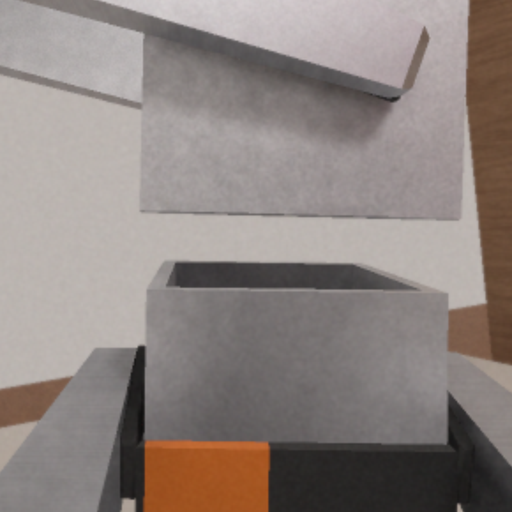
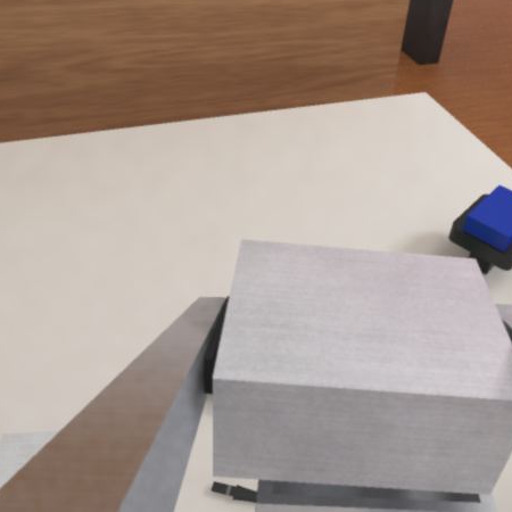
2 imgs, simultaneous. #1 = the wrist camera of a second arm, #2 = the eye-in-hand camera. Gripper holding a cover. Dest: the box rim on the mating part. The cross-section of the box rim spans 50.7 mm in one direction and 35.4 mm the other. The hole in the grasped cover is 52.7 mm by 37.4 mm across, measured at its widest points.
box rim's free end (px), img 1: [276, 273]
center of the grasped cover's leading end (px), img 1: [278, 207]
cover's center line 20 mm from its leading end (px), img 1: [281, 79]
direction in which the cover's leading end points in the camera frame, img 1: [-0.03, 1.00, 0.03]
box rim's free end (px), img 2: [370, 431]
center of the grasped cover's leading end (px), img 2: [347, 401]
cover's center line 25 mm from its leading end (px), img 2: [363, 321]
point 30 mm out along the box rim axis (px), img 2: [387, 343]
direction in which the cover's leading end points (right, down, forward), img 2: [-0.09, 0.85, 0.52]
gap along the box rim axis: 9.8 mm
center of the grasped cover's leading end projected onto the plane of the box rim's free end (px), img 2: [343, 427]
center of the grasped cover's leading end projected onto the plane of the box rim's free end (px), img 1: [277, 270]

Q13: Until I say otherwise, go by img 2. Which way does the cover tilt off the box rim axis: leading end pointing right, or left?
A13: left

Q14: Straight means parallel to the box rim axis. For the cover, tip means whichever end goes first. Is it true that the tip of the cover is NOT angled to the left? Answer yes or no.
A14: no

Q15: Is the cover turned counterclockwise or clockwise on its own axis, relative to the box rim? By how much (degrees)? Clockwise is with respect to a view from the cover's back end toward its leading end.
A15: 0°

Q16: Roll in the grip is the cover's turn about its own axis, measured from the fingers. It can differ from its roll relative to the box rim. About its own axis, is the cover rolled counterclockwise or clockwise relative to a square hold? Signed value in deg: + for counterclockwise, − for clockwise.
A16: 0

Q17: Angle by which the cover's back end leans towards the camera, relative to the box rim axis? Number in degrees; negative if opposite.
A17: -1

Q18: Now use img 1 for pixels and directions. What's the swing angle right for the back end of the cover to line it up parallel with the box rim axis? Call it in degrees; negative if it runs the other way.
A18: -1

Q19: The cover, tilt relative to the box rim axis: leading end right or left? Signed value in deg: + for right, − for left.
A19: -1
